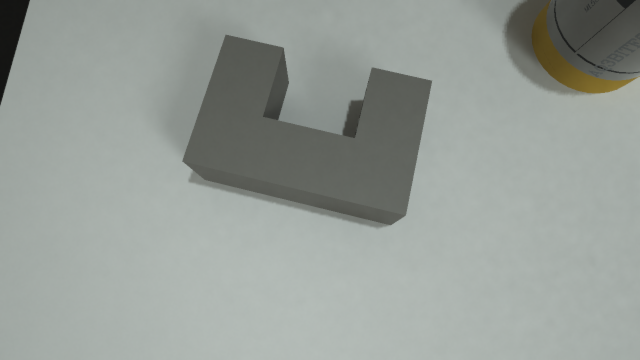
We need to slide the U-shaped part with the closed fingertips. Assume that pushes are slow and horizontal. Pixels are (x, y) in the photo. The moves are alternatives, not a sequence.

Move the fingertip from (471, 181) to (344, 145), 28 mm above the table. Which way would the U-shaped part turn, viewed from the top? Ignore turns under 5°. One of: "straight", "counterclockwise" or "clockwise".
straight

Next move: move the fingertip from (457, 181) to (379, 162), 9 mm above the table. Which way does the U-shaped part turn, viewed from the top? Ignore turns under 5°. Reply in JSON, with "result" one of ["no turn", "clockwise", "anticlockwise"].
{"result": "no turn"}

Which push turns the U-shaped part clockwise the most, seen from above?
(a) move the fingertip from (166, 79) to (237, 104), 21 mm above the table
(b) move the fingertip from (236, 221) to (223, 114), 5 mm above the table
(b)

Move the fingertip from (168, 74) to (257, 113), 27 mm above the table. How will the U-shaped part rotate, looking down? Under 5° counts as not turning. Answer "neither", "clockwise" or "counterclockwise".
neither

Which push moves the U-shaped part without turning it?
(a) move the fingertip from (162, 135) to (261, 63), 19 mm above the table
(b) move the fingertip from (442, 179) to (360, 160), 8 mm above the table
(b)

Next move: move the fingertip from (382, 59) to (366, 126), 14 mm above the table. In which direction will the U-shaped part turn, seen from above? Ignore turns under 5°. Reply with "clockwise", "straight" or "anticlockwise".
clockwise
